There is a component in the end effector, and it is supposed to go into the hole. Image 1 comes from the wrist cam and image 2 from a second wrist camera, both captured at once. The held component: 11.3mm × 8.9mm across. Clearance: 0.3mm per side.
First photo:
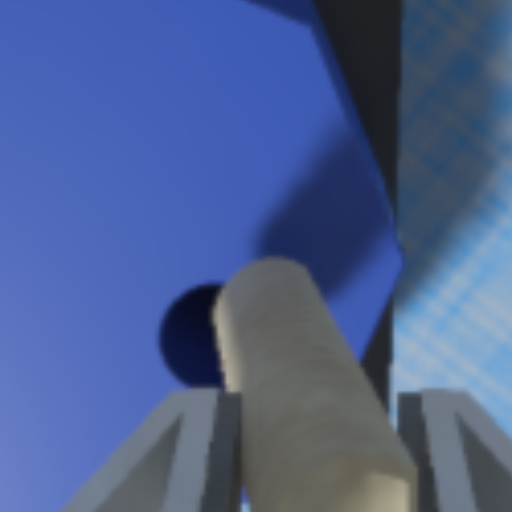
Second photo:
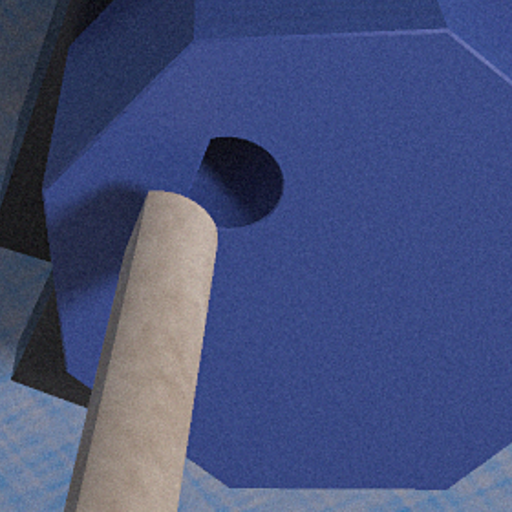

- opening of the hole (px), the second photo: [227, 184]

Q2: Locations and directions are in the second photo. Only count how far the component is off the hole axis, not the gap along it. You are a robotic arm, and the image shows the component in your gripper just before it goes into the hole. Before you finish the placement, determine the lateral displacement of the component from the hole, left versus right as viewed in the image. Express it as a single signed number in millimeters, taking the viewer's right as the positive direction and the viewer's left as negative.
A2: -6.6 mm
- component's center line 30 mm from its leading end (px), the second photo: [116, 470]

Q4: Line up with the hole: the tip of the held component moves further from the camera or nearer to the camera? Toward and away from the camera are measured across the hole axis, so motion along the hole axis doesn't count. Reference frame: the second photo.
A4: nearer
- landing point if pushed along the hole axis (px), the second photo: [167, 200]
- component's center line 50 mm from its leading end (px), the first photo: [335, 484]
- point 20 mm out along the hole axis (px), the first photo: [209, 423]

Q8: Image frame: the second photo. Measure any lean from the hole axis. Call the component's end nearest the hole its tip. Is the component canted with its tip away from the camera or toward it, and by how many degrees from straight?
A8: Tip toward the camera, 6.2°

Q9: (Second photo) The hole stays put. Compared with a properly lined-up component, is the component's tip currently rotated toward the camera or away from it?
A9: The tip is rotated 6.2° toward the camera.

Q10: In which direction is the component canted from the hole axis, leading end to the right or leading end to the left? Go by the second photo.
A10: right

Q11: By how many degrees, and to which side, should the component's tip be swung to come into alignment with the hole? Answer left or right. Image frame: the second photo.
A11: 7.0 degrees, left
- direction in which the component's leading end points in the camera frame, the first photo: [-0.11, -0.07, 0.99]
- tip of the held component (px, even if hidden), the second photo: [166, 226]
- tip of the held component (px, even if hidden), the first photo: [272, 313]
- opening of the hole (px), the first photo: [218, 338]
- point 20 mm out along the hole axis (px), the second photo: [232, 310]
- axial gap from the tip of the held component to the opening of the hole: 4.6 mm
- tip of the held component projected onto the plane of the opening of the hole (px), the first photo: [272, 298]
